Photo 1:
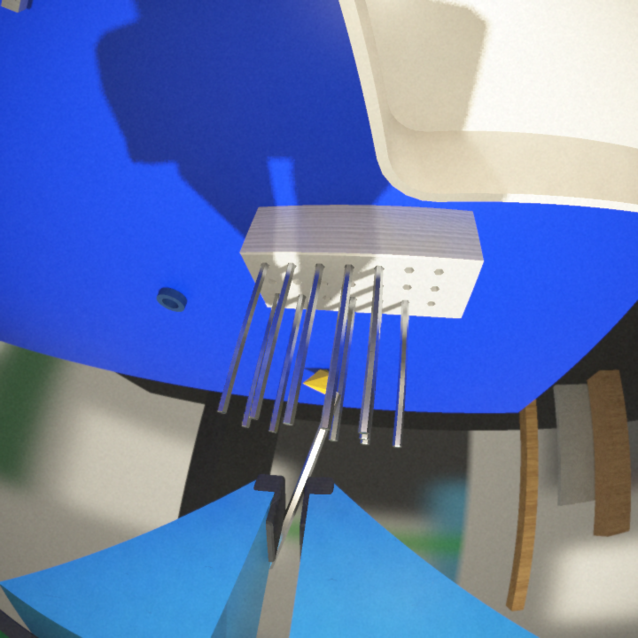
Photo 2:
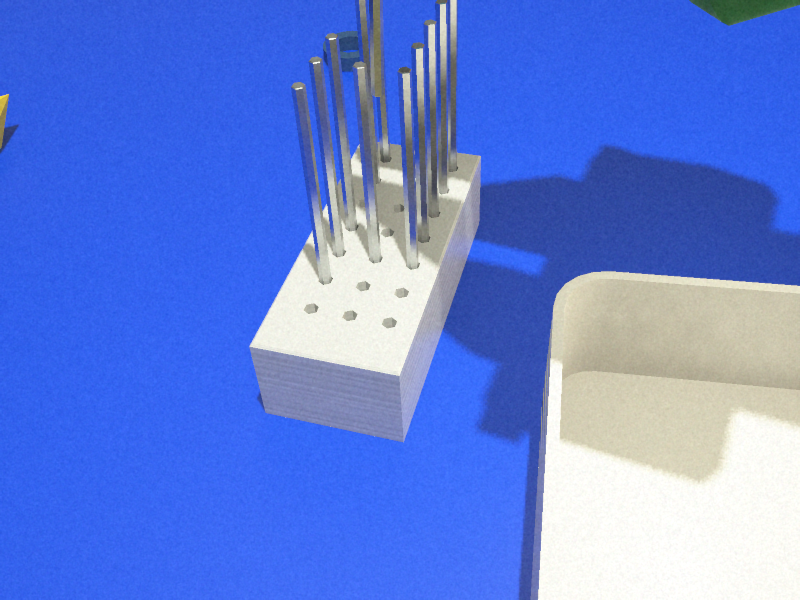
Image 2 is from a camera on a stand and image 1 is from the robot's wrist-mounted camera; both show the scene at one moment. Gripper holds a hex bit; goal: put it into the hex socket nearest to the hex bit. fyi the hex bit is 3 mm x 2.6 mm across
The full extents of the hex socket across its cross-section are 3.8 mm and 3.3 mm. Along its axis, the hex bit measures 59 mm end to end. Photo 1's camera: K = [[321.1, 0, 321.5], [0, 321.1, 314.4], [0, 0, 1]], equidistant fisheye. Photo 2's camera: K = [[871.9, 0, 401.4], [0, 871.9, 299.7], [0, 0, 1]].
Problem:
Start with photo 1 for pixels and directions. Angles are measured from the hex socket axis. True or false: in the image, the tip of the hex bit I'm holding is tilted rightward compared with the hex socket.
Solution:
True
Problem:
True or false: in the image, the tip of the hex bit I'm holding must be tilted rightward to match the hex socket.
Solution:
False
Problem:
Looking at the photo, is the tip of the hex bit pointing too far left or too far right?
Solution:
It's pointing too far right.
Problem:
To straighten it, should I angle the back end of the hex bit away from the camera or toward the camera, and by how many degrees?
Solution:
Toward the camera, 3 degrees
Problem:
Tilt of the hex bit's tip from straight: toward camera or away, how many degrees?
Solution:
Toward, 3°
